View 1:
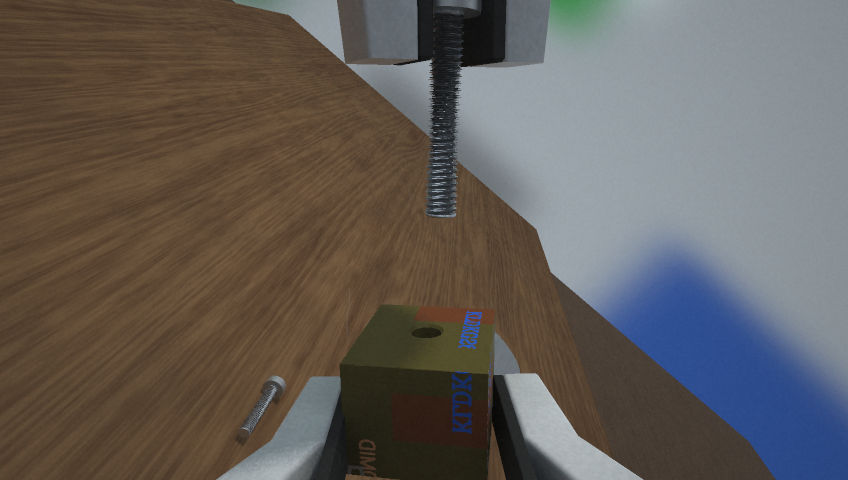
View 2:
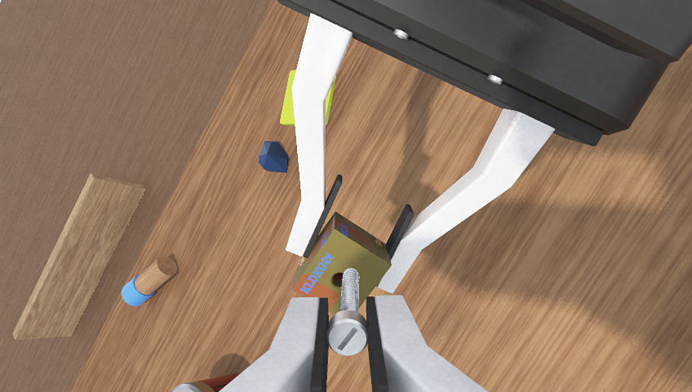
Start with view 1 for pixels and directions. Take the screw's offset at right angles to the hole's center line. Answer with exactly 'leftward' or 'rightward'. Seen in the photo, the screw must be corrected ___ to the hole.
leftward

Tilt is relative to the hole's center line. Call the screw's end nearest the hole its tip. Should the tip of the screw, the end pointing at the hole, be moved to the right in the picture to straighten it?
Yes

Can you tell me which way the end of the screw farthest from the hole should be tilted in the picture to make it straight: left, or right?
Left

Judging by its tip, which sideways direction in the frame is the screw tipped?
Left

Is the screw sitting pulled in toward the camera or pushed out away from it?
Pulled in toward the camera, 14 mm.

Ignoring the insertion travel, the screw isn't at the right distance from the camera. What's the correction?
Move it farther from the camera.

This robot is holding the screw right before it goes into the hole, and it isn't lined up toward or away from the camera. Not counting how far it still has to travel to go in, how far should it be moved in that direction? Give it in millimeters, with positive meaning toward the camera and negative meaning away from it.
-14 mm
